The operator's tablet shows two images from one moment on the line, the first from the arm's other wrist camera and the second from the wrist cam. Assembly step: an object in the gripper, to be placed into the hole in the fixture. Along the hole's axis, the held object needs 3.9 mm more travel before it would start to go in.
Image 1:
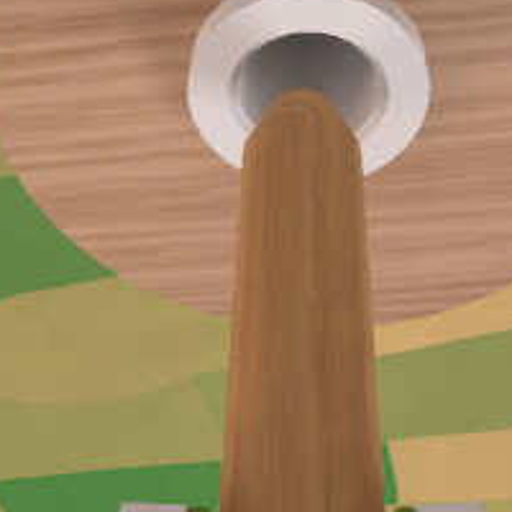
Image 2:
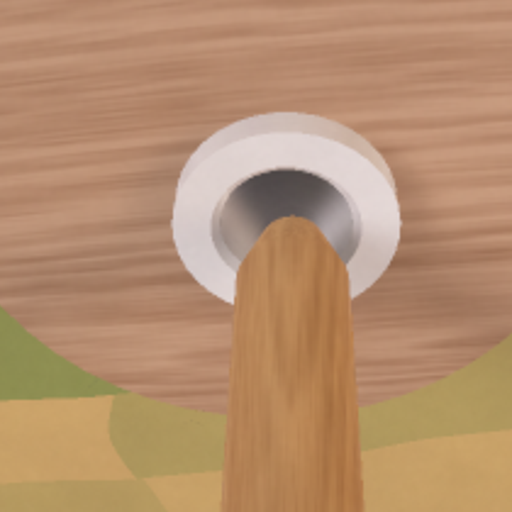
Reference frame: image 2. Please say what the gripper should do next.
It's lined up and straight, so slide it straight in.
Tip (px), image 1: [302, 114]
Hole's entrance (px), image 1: [308, 95]
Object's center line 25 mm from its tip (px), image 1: [302, 227]
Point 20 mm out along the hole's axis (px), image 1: [309, 179]
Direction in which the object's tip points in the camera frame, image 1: [0.00, -0.63, 0.77]
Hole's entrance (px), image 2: [286, 230]
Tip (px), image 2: [292, 241]
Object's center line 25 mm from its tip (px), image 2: [292, 349]
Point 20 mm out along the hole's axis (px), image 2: [285, 311]
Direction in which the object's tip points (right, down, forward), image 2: [0.00, -0.63, 0.77]
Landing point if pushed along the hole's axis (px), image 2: [292, 226]
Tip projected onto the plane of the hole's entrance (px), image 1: [302, 99]
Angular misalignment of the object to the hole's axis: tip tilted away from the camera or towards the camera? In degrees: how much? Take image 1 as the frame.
0 deg
